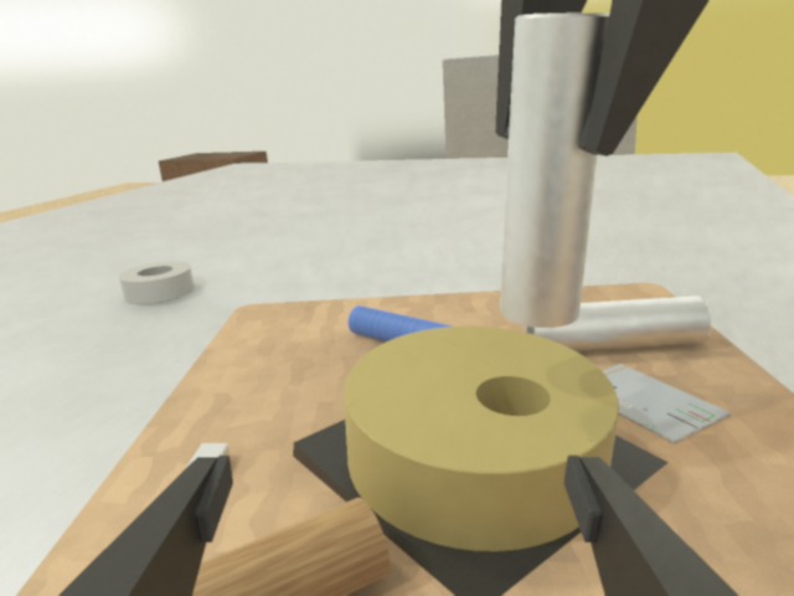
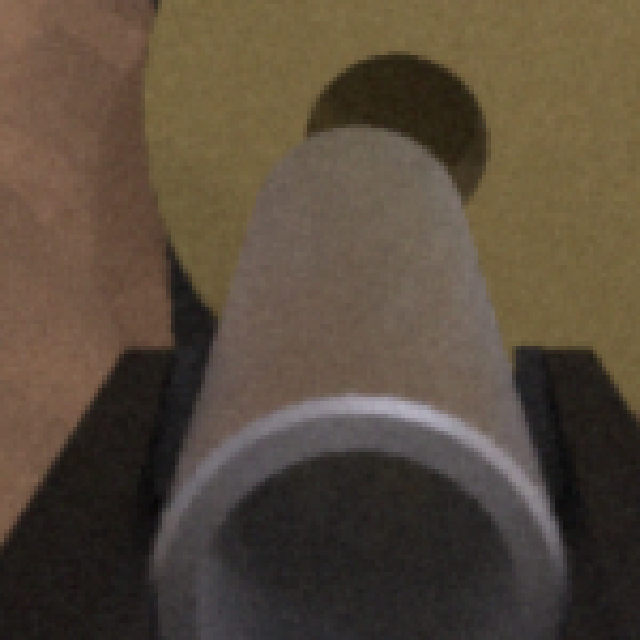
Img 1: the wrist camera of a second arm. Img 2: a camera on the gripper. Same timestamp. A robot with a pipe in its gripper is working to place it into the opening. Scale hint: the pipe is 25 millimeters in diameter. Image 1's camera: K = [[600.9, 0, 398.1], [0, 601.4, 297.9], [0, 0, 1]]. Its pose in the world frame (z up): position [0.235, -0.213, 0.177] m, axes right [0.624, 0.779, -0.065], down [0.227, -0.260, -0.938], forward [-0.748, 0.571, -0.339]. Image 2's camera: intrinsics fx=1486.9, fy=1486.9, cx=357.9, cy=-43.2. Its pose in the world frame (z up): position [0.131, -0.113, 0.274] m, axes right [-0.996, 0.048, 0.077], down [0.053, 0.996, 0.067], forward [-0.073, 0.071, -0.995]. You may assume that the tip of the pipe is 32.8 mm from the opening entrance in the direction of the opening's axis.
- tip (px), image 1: [539, 310]
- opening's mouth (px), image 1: [512, 395]
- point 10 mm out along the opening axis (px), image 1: [514, 369]
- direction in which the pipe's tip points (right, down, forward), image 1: [0.02, 0.92, 0.40]
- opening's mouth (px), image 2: [396, 145]
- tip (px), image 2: [358, 232]
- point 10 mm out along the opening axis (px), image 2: [398, 160]
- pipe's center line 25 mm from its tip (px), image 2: [358, 296]
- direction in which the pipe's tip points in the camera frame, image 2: [0.00, -0.07, 1.00]
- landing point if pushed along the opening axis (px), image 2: [358, 171]
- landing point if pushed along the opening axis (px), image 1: [531, 398]
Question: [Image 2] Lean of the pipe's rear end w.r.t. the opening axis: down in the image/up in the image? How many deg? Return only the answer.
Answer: 0°
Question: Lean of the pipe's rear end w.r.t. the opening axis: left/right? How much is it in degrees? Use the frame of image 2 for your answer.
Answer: 0°
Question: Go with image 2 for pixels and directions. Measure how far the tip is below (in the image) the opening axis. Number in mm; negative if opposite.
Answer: 4
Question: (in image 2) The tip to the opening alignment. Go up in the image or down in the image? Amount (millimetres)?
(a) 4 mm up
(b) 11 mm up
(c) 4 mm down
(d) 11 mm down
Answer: a
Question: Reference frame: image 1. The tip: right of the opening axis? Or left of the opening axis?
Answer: right
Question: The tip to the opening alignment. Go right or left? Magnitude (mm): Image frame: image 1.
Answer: 6 mm left
